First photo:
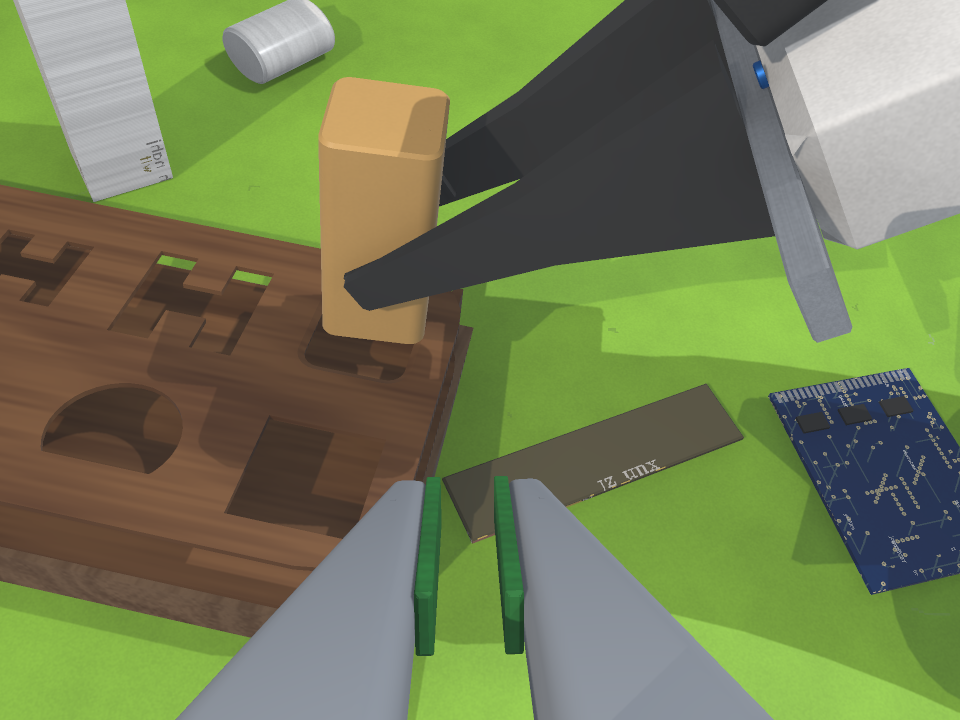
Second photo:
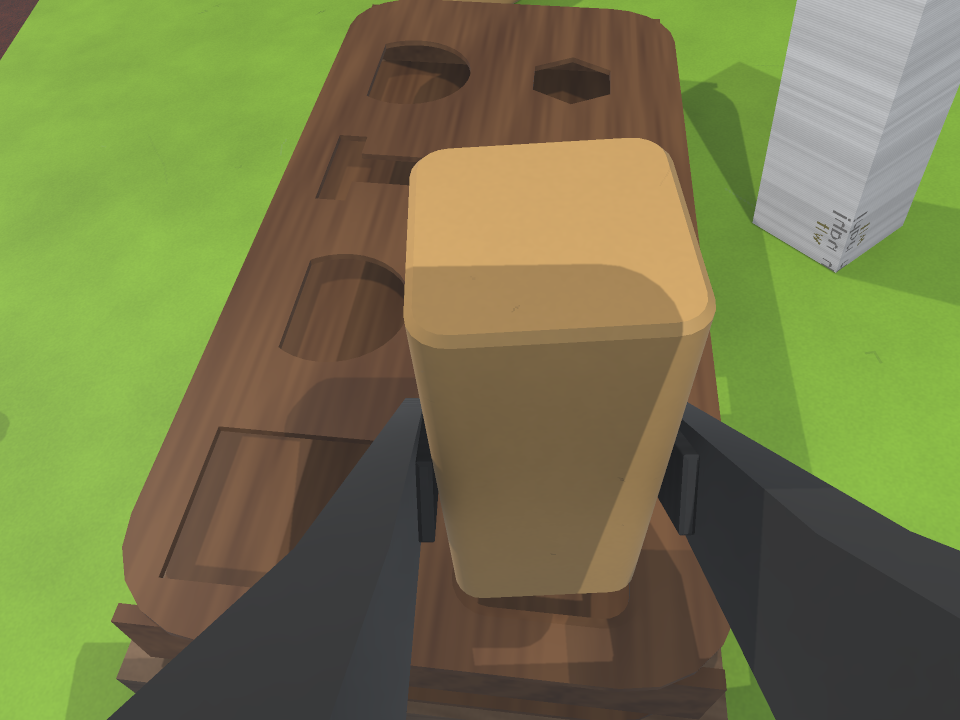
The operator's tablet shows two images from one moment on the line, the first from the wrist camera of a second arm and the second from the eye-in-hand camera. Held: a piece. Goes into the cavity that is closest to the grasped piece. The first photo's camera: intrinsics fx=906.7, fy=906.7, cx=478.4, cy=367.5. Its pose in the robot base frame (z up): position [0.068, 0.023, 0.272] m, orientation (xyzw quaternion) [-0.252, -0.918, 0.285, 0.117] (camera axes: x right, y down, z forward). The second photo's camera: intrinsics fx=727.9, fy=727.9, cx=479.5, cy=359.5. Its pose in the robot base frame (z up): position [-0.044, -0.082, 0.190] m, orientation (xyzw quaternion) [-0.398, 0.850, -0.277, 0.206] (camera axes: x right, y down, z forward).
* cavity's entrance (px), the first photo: (364, 335)
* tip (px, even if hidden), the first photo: (378, 305)
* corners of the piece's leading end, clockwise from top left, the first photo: (338, 267), (428, 278), (419, 345), (323, 333)
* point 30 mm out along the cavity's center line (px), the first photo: (364, 249)
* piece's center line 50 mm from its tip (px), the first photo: (385, 144)
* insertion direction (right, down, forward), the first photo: [-0.10, 0.68, 0.73]
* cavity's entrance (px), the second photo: (548, 531)
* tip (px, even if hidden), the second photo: (539, 513)
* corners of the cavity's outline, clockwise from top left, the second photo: (478, 456), (627, 469), (631, 620), (459, 601)
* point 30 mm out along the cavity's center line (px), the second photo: (565, 435)
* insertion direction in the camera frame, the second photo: [0.00, 0.63, 0.78]
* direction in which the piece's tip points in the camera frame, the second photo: [0.05, 0.61, 0.79]
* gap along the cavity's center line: 14.5 mm
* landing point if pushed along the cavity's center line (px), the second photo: (533, 553)
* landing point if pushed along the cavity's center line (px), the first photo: (377, 344)
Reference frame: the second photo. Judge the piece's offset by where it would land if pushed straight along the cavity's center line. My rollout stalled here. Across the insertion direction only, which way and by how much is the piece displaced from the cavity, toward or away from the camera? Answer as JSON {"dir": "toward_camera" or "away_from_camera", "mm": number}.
{"dir": "toward_camera", "mm": 4.4}
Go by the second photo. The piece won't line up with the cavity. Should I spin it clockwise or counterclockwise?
Spin it 8° clockwise.
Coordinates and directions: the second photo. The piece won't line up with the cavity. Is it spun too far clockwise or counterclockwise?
It's spun 8° too far counterclockwise.
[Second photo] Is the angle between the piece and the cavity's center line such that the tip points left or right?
right
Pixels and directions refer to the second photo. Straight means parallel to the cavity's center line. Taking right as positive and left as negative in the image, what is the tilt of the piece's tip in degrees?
3°
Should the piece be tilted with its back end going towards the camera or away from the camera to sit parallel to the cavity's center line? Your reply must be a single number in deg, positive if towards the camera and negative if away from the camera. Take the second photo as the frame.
-2
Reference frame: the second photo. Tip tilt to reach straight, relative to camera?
2° toward the camera.
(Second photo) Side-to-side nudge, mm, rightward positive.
2.0 mm
